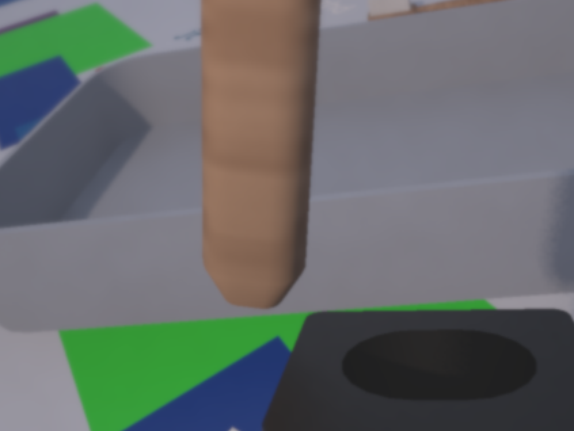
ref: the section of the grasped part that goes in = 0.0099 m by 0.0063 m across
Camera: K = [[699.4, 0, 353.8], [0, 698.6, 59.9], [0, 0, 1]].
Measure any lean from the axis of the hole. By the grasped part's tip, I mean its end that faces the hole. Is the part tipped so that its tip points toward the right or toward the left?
Its tip points toward the left.

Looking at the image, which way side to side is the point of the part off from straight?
Left

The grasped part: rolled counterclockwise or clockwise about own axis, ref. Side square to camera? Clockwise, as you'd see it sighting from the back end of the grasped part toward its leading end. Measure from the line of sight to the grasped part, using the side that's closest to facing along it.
Clockwise

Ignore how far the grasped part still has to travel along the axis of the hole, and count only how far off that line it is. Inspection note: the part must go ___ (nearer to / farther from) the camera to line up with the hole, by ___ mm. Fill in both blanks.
Nearer to, 9 mm

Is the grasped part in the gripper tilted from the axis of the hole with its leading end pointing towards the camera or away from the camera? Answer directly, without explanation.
Away
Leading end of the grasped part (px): (253, 294)
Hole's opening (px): (437, 361)
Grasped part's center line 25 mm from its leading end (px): (259, 58)
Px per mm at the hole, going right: 11.5
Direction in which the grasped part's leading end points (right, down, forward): [-0.07, 0.93, 0.36]
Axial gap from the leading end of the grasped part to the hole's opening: 4 mm
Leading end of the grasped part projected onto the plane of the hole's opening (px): (255, 329)
